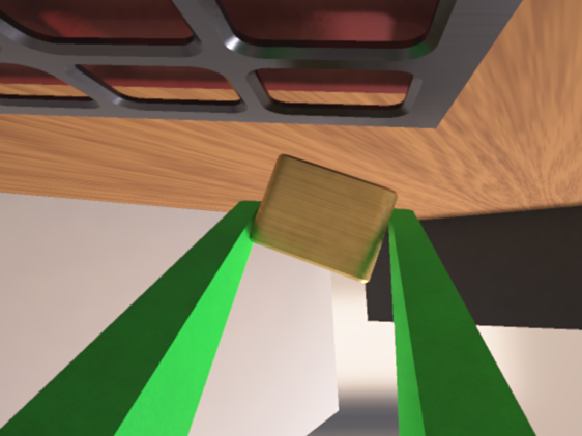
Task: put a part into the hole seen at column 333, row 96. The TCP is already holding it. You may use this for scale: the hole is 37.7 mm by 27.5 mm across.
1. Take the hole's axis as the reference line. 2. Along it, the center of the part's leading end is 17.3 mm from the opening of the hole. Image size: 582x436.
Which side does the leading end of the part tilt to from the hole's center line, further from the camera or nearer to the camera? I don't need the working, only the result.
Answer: nearer
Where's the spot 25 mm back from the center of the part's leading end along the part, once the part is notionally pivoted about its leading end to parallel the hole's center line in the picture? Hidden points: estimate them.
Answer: [334, 259]
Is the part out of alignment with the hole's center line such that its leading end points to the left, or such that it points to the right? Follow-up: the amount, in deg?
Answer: right, 16°
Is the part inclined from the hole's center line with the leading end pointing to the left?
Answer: no
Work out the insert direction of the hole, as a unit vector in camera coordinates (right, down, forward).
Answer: [0.07, -0.99, 0.12]
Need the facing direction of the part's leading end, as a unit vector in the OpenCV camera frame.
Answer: [0.33, -0.94, 0.07]
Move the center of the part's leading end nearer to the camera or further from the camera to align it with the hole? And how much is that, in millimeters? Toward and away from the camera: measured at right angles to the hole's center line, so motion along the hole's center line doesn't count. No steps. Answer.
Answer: nearer, 22.3 mm
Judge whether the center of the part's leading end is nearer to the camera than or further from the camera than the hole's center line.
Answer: further
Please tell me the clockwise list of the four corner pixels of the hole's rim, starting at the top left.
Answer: [249, 71], [416, 75], [401, 116], [272, 112]
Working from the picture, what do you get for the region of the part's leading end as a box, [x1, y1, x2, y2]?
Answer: [279, 151, 397, 200]
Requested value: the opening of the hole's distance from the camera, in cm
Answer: 10.8 cm
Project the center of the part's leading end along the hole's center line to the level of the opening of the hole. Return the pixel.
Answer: [342, 123]
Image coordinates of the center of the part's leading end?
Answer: [338, 178]
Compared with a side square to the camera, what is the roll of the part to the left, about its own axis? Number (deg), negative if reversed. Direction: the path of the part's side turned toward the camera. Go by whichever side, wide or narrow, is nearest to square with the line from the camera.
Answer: 5
